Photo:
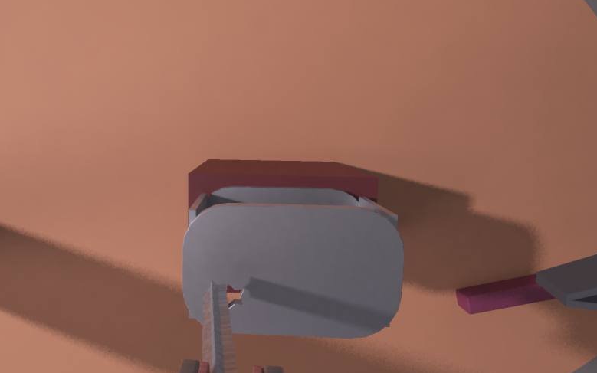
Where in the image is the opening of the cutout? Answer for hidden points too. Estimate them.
(232, 297)
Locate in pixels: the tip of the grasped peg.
(215, 291)
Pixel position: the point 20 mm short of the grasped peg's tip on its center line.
(217, 323)
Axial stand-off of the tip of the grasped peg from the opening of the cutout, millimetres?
11.5 mm
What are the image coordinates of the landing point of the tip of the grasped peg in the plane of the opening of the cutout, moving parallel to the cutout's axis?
(218, 276)
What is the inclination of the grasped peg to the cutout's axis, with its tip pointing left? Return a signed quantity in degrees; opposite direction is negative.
8
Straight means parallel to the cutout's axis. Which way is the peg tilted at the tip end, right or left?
Left
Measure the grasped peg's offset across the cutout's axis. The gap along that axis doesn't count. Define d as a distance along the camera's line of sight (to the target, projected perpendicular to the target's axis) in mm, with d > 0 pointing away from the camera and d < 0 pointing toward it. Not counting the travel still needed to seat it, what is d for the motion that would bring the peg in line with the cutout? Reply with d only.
7.7
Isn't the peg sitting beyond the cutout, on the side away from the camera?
No
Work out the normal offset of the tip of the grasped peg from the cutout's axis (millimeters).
10.3
